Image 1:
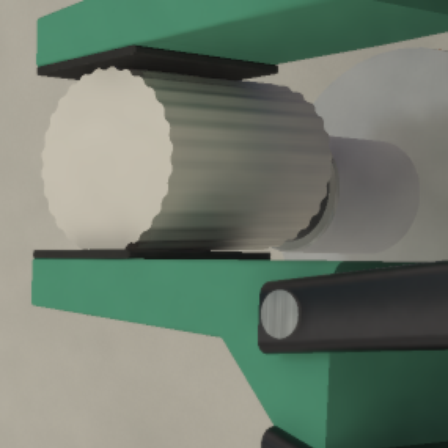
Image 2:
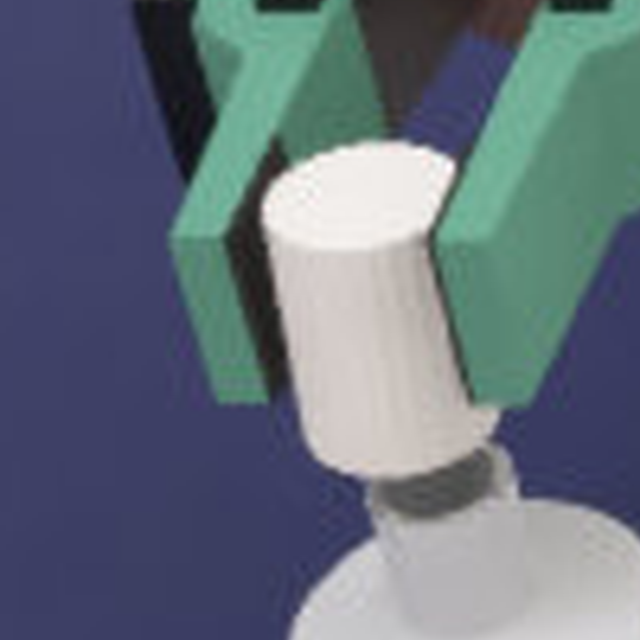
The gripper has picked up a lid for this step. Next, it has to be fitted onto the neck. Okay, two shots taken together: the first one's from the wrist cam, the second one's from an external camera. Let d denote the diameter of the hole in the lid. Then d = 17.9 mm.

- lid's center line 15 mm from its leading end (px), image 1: (185,164)

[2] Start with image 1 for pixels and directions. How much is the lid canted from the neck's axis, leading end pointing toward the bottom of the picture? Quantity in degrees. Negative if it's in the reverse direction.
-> -1.4

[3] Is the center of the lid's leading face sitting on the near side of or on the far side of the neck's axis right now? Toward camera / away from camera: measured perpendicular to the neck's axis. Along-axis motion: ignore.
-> near side

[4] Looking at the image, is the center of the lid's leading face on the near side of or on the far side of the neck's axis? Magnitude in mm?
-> near side, 1.1 mm
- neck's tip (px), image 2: (438,479)
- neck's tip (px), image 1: (289,192)
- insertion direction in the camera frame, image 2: [0.10, 0.79, 0.60]
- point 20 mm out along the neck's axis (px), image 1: (182,186)
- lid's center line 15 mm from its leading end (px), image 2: (383,308)
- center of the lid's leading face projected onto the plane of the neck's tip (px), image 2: (417,471)

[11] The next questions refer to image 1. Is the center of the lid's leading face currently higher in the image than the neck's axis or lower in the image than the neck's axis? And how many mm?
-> higher, 3.1 mm

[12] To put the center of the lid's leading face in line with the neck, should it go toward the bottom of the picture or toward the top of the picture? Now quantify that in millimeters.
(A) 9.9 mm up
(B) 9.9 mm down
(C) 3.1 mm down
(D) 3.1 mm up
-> C
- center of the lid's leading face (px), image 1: (261,167)
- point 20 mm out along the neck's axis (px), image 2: (401,339)

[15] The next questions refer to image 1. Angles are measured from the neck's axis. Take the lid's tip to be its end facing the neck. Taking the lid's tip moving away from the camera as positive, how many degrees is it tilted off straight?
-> 5.3°
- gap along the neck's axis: 7.3 mm
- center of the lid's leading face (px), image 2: (403,420)
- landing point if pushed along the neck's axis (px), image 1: (298,170)
